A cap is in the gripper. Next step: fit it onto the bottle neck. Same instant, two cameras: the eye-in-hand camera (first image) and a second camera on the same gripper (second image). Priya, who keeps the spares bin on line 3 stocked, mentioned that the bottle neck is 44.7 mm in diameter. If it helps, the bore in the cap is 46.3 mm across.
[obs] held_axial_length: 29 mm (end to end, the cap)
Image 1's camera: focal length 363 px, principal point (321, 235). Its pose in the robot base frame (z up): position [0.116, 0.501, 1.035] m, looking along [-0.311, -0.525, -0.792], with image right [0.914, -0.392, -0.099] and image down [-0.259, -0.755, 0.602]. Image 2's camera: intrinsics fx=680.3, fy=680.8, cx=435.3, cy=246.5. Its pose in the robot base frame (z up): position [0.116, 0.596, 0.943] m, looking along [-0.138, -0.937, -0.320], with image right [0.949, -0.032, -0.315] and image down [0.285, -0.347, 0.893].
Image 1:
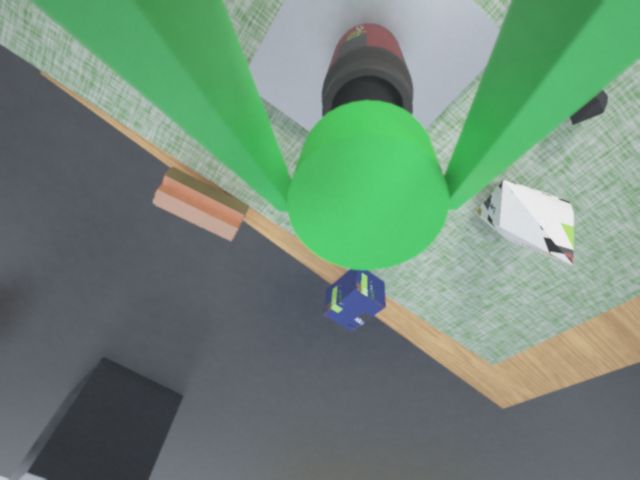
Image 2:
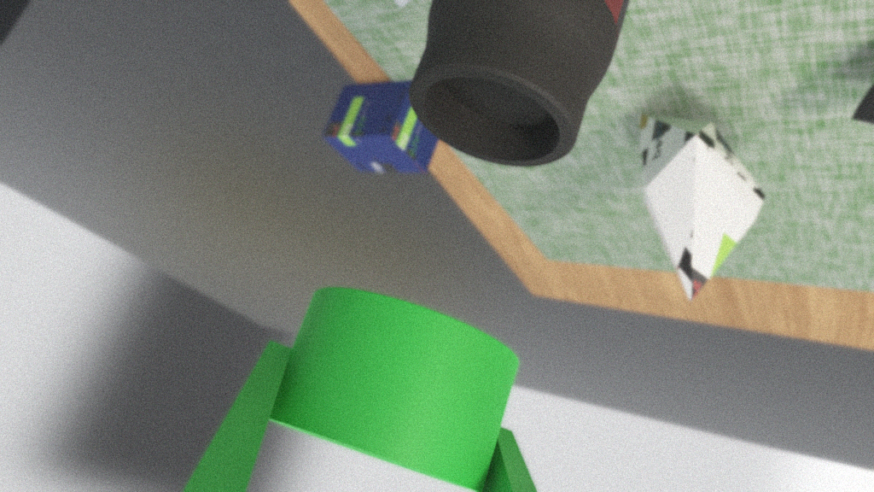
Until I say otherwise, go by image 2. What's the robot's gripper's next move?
It's lined up and straight, so guide it straight on.
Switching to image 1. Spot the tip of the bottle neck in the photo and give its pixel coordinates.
(366, 114)
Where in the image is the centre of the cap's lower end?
(365, 168)
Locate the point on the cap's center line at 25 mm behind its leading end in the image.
(365, 203)
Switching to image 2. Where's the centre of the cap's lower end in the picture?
(415, 330)
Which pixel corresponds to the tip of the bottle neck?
(489, 122)
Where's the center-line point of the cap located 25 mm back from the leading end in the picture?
(378, 437)
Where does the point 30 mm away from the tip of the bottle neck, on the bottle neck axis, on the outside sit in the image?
(453, 226)
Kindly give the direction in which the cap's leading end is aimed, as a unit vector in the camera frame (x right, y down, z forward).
[0.31, -0.89, 0.32]
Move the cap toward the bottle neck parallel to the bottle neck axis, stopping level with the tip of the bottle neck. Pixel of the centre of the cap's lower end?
(487, 122)
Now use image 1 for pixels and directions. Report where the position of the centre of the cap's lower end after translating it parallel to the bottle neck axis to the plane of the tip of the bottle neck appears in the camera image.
(366, 115)
